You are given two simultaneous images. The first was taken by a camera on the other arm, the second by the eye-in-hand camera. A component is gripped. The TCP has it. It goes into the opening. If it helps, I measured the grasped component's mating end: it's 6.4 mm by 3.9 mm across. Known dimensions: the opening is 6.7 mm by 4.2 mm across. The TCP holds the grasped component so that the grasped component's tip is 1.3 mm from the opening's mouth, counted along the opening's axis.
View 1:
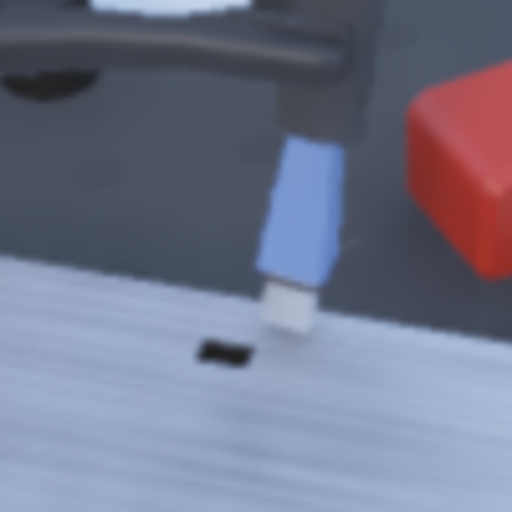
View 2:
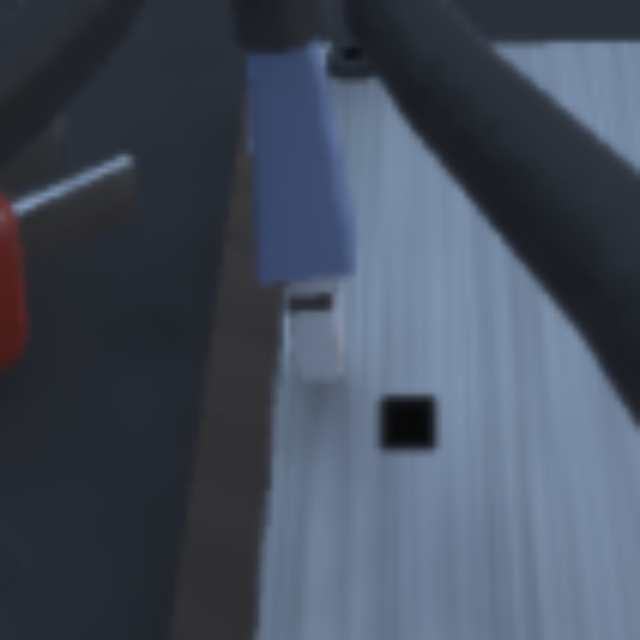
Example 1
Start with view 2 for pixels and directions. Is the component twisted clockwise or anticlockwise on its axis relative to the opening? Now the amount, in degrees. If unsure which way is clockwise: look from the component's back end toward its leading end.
0°

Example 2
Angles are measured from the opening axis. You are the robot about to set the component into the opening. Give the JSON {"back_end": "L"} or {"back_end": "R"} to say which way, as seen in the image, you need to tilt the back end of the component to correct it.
{"back_end": "R"}

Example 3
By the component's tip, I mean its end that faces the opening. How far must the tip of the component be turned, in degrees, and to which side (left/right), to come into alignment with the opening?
4 degrees, left

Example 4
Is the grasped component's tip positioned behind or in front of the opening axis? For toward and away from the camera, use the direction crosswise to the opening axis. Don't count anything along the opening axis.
behind

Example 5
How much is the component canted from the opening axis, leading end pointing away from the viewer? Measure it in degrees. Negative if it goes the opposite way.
-8

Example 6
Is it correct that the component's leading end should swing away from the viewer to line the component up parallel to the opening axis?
yes

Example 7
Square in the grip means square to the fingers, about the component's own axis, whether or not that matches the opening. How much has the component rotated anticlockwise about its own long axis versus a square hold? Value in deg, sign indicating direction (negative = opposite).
0
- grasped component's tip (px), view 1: (288, 318)
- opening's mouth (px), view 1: (224, 353)
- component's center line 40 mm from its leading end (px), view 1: (328, 53)
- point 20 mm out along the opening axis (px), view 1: (214, 231)
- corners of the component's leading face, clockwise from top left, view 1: (269, 302), (315, 316), (307, 333), (260, 320)
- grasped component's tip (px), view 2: (321, 362)
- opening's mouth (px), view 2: (407, 422)
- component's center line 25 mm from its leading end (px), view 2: (288, 84)
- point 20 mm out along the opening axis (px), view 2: (402, 211)
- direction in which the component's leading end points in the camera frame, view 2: [0.11, 0.97, 0.20]
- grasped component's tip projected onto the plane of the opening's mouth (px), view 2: (321, 375)
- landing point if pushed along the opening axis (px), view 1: (288, 325)
